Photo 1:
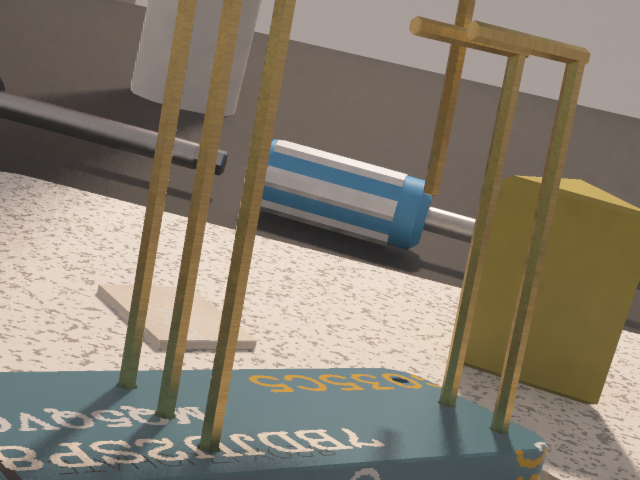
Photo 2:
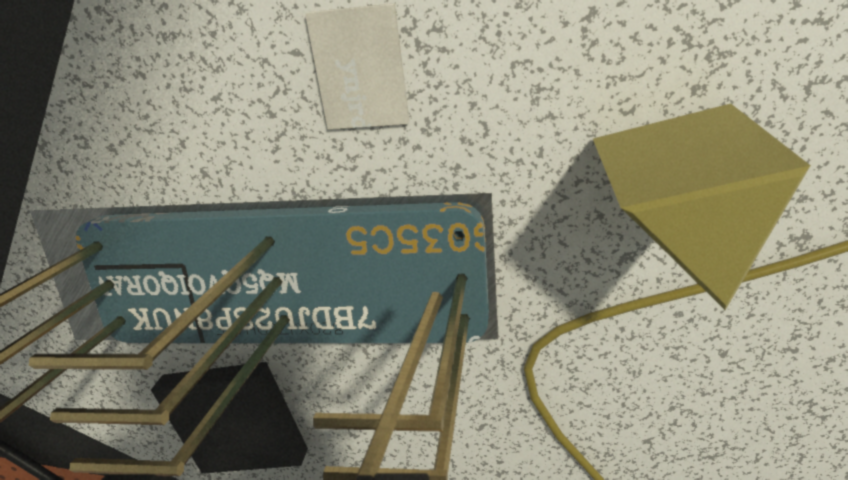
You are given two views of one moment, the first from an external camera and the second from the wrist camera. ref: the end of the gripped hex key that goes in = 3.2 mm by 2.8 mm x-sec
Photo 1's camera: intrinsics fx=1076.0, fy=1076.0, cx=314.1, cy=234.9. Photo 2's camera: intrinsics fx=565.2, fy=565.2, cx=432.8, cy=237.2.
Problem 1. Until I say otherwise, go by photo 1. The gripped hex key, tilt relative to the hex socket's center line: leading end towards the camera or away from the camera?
away
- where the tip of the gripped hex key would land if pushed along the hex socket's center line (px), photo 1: (394, 381)
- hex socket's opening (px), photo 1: (400, 380)
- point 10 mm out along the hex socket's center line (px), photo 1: (409, 331)
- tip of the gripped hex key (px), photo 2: (436, 296)
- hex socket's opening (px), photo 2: (458, 236)
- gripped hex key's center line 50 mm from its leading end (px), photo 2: (370, 466)
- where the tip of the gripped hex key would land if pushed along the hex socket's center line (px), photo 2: (451, 238)
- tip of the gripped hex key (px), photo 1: (430, 193)

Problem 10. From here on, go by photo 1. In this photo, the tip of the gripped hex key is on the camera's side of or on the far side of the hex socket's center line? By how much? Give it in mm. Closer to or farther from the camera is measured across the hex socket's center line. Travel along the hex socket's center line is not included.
camera's side, 2 mm

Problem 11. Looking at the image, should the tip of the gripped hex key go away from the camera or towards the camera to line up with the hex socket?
away
